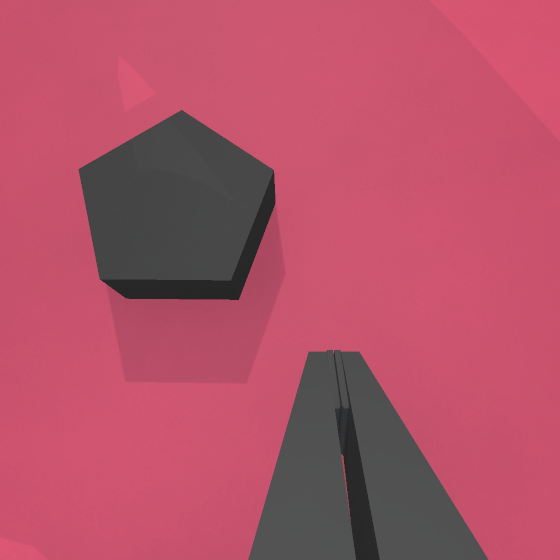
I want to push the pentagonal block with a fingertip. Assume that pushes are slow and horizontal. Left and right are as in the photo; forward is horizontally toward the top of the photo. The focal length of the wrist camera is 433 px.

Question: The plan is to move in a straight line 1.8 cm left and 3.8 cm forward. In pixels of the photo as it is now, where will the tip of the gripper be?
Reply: [253, 216]

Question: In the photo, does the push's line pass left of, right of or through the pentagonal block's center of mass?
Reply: Right of it

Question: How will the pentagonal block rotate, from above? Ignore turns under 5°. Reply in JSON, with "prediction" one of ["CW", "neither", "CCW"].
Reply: {"prediction": "CCW"}

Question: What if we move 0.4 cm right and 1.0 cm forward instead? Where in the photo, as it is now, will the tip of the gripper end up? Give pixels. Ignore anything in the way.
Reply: [345, 327]
